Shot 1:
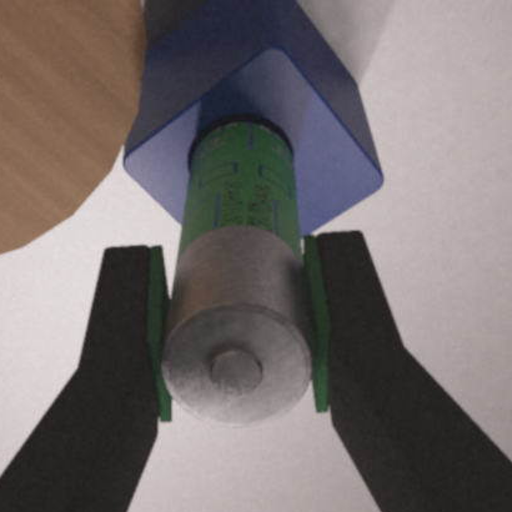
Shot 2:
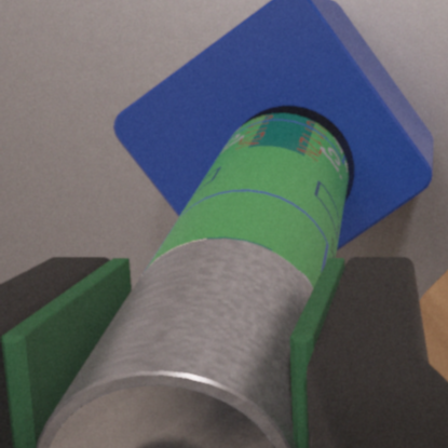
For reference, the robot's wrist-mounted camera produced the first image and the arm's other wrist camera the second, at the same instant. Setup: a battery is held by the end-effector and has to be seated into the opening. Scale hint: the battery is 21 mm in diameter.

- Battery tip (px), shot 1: (242, 172)
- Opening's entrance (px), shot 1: (240, 162)
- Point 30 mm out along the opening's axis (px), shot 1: (248, 251)
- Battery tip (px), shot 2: (284, 173)
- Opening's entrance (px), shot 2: (290, 169)
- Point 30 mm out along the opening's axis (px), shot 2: (247, 209)
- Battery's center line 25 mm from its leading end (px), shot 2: (259, 239)
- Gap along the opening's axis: 4 mm
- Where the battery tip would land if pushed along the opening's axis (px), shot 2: (289, 169)
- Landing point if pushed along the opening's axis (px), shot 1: (241, 162)
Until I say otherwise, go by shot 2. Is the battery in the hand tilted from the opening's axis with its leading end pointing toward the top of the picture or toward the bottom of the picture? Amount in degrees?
Up, 10°
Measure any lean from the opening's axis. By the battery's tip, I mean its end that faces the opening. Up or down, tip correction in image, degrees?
Down 10°
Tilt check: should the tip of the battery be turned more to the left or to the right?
right
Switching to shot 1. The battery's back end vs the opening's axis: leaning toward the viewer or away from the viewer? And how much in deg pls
Toward, 11°
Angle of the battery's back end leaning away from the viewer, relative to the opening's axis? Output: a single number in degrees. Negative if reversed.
-11
